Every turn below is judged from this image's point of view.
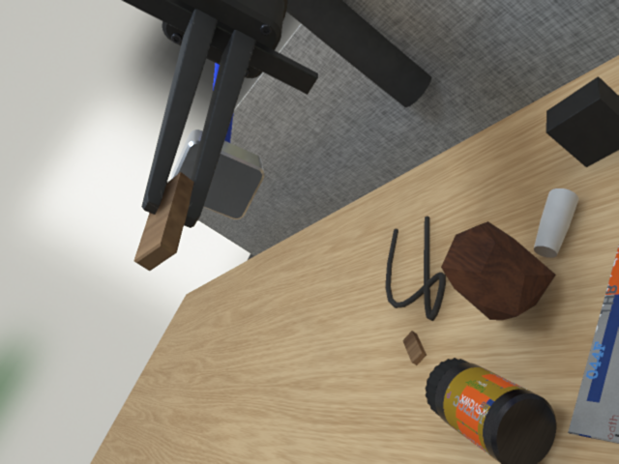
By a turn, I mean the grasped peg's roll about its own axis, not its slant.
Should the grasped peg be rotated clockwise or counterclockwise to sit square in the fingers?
counterclockwise

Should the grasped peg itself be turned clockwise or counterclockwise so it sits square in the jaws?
counterclockwise
